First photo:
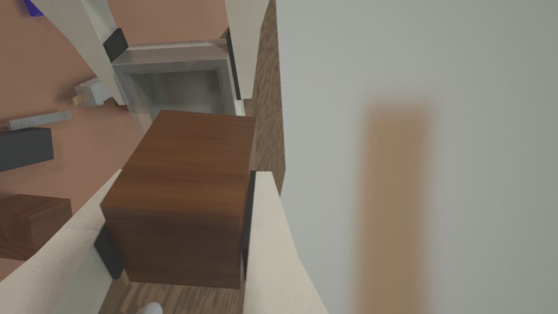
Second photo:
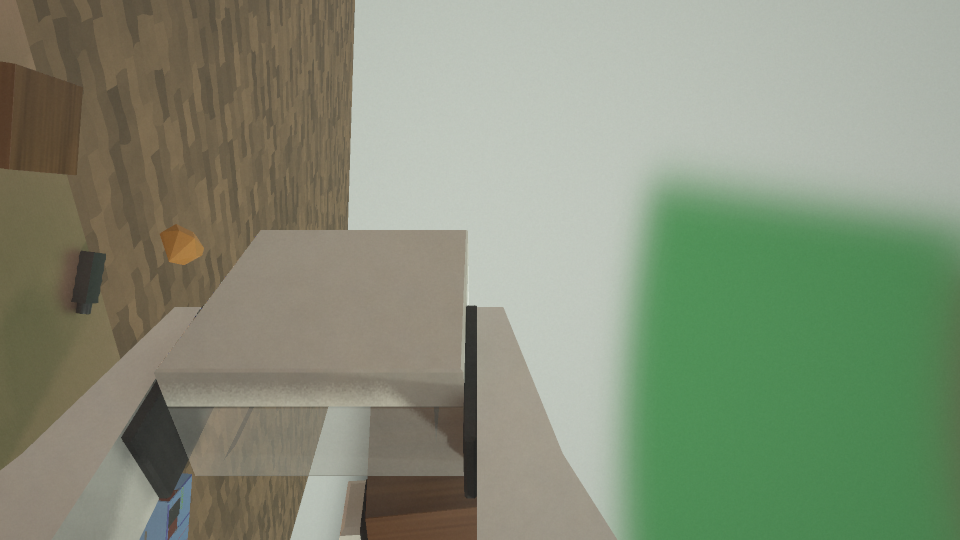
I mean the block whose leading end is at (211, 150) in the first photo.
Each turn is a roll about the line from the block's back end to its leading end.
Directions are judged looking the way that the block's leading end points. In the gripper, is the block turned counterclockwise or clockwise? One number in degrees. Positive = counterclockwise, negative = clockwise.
-3.3
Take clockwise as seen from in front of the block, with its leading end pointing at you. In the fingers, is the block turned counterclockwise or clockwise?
counterclockwise
